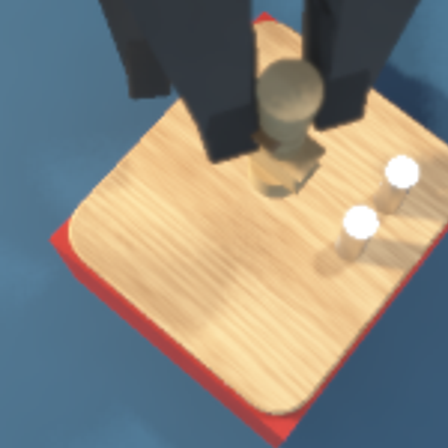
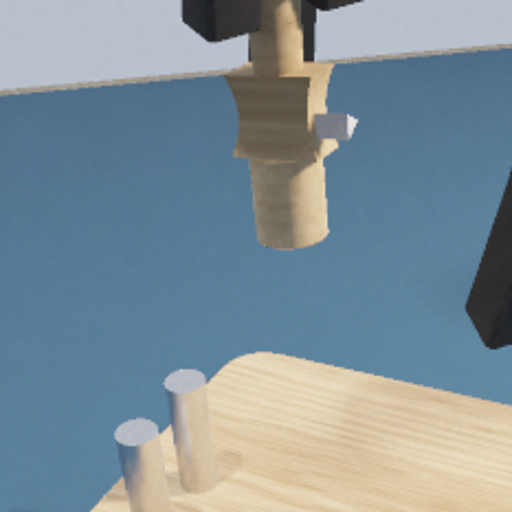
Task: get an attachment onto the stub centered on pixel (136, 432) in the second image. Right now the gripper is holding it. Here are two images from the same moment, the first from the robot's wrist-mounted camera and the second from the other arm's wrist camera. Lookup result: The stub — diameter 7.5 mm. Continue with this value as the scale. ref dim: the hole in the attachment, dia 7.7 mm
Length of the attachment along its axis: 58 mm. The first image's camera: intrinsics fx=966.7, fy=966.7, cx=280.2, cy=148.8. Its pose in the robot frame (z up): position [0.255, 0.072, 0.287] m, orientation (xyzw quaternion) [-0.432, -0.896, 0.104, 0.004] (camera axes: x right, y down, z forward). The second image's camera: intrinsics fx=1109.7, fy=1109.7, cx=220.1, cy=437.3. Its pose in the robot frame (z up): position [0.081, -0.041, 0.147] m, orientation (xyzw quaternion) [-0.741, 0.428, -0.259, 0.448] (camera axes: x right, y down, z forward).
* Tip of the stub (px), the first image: (402, 171)
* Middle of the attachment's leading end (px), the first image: (276, 171)
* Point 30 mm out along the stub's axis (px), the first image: (426, 125)
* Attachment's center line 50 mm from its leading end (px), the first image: (287, 104)
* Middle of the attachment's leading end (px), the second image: (292, 236)
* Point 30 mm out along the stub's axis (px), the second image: (107, 278)
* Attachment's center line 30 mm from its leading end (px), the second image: (276, 48)
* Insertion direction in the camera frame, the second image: [0.10, 0.78, 0.61]
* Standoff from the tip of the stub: 27 mm
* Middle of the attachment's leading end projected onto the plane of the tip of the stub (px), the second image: (301, 369)
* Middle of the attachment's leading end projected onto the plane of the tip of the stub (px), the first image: (271, 208)

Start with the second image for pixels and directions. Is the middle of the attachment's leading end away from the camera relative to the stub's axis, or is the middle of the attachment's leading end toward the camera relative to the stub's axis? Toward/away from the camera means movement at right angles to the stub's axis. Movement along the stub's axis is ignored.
Away

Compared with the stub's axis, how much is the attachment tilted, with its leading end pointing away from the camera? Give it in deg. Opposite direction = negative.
-7

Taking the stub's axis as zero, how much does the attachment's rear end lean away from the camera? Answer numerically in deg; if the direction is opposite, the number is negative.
7

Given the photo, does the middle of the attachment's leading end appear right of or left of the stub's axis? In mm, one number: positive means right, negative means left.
30

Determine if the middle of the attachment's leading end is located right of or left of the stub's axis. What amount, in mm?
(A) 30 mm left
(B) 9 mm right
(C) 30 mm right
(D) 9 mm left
C
